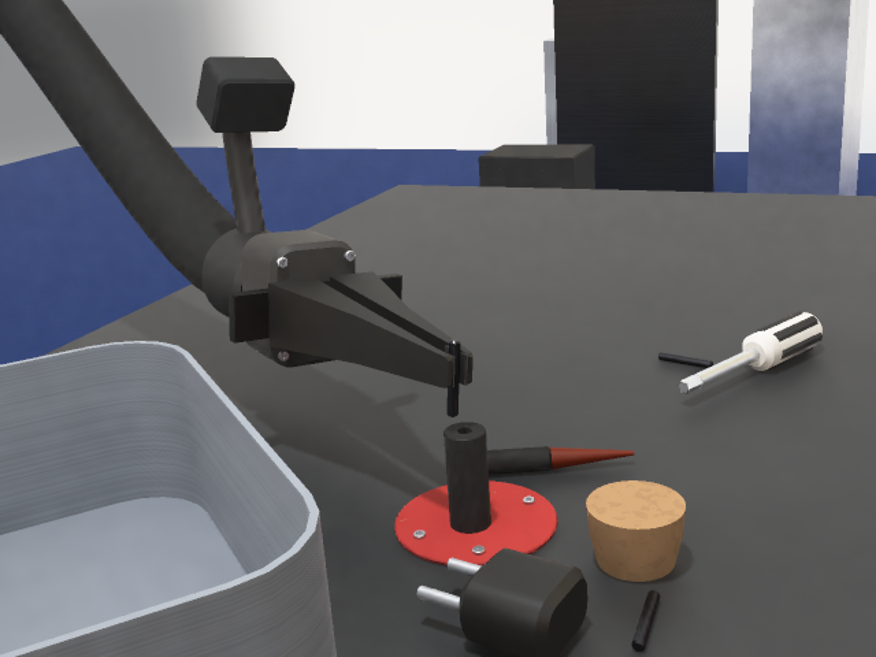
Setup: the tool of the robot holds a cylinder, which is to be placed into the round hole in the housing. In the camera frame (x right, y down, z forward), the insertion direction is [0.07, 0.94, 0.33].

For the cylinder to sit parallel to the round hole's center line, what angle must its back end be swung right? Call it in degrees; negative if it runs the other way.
-5.4

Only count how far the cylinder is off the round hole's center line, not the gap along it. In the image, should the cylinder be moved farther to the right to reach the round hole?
Yes
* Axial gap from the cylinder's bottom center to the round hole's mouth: 5.4 mm
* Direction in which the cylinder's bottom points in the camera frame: [-0.03, 0.96, 0.26]
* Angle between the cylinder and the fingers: 90.0°
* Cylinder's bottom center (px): [452, 415]
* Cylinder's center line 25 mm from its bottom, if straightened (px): [448, 354]
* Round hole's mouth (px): [464, 430]
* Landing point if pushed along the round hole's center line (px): [453, 428]
